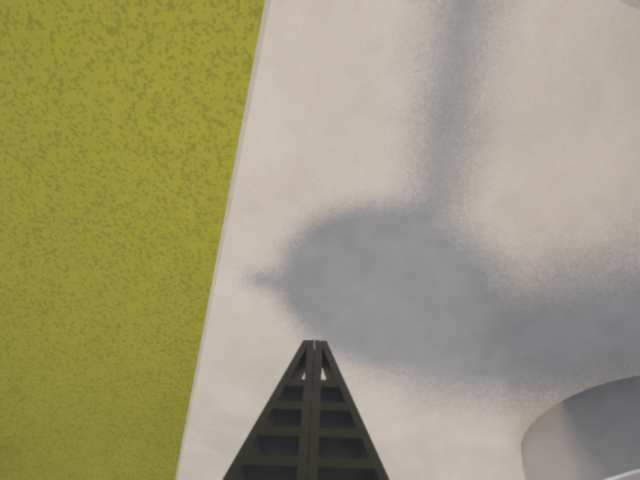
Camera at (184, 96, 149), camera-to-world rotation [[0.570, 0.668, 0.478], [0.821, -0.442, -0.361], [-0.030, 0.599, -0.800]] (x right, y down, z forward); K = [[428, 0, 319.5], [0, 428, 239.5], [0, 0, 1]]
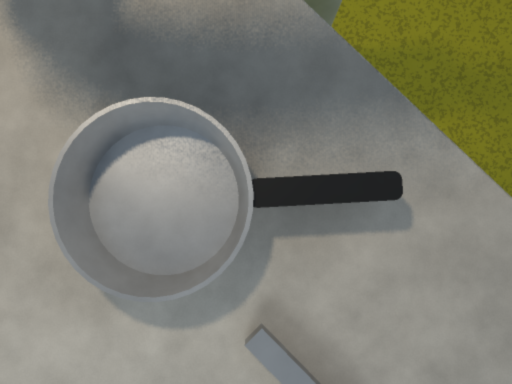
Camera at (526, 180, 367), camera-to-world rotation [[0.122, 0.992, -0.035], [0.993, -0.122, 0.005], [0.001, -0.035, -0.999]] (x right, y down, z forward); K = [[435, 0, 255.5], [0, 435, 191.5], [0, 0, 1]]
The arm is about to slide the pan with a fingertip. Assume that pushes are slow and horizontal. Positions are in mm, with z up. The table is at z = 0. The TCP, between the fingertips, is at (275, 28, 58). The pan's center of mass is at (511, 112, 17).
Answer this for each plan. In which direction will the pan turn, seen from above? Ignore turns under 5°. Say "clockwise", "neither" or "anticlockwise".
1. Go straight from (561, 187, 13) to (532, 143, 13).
neither
